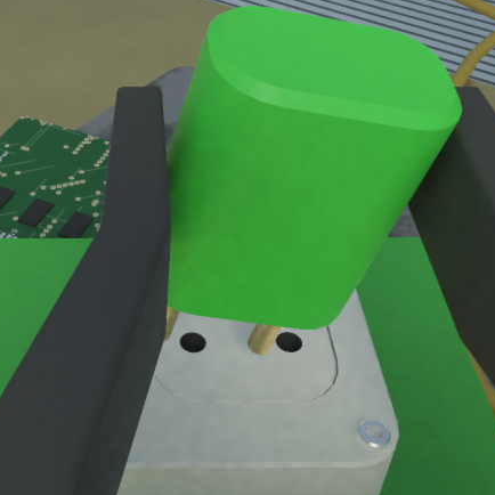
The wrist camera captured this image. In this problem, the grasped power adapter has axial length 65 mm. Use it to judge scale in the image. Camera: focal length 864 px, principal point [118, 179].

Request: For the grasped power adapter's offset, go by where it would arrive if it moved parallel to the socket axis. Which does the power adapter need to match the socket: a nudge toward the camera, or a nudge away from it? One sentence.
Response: It needs a nudge away from the camera.
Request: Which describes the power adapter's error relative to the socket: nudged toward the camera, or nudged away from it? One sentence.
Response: It's nudged toward the camera.
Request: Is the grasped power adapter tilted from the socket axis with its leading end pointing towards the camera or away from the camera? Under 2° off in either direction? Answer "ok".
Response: Away
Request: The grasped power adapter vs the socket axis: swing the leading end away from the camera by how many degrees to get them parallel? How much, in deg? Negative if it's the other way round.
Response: -3
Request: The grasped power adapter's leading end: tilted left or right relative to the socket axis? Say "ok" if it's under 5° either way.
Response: Left
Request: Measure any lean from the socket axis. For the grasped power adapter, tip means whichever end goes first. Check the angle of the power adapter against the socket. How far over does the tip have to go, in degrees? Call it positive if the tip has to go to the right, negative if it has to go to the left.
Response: +12°
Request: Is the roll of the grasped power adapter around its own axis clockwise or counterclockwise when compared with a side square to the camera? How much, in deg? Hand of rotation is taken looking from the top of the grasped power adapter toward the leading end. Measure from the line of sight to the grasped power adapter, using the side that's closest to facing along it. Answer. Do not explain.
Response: Counterclockwise, 23°
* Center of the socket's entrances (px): [240, 342]
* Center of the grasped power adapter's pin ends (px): [208, 340]
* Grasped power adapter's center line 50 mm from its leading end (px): [301, 138]
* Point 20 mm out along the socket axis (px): [251, 269]
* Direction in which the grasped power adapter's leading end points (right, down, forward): [-0.20, 0.71, 0.67]
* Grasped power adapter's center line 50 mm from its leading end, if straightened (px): [231, 114]
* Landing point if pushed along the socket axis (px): [204, 372]
